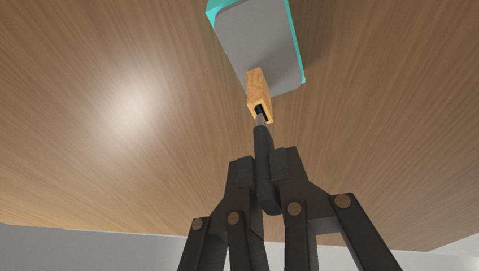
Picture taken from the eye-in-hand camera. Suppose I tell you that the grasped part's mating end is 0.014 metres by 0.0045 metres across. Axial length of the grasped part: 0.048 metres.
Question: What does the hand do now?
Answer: It's lined up and straight, so slide it straight in.
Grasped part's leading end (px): (262, 122)
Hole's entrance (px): (261, 113)
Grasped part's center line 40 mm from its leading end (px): (269, 190)
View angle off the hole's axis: 44 deg
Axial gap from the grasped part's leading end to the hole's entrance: 6.6 mm
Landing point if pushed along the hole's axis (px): (261, 114)
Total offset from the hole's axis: 0.2 mm
